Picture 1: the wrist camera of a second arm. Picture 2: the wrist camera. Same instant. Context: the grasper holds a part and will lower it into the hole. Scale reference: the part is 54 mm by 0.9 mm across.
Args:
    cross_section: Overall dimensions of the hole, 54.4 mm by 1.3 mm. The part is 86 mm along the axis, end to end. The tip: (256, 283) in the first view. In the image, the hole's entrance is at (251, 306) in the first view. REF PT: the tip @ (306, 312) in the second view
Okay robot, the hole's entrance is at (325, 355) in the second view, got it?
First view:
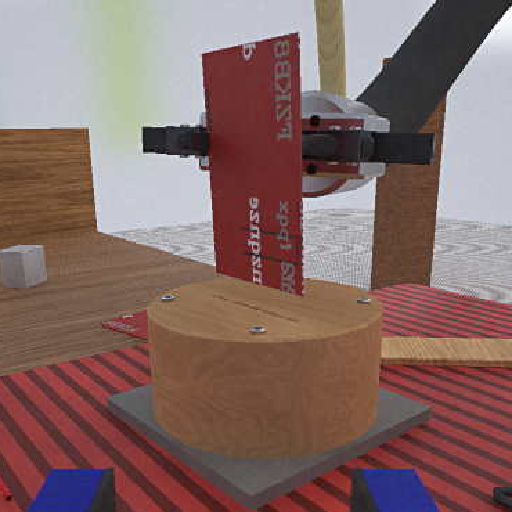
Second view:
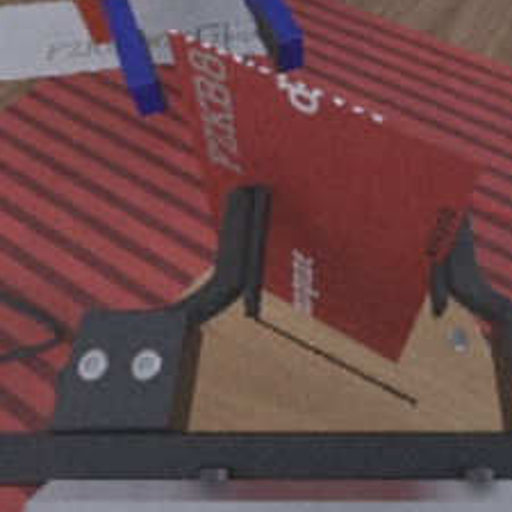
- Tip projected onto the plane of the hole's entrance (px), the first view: (256, 313)
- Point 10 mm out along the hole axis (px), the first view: (251, 283)
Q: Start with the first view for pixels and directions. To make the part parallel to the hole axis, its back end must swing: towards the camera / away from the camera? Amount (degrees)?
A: Away, 1°
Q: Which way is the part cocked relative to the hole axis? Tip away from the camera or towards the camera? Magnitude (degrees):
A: Away, 1°
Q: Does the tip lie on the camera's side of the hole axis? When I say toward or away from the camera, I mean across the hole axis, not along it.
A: Yes
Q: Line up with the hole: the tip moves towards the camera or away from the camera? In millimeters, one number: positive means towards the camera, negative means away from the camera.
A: -9.1
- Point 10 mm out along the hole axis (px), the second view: (326, 344)
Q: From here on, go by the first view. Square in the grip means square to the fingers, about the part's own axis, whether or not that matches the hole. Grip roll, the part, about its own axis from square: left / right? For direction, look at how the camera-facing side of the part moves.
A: Left
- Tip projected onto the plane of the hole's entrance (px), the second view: (307, 327)
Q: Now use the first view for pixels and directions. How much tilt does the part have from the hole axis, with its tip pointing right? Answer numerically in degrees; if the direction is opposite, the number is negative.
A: +2
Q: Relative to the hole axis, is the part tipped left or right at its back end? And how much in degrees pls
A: Left, 2°
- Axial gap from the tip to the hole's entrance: 12.2 mm
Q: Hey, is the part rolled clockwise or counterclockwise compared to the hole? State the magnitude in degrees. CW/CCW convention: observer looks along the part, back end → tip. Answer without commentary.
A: Clockwise, 2°
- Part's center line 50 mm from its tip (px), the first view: (250, 151)
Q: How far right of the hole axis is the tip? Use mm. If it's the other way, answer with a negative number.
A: +1.9
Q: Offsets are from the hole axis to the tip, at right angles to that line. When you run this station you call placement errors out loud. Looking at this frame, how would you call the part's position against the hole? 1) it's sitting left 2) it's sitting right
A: 2
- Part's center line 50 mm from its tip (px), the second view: (309, 216)
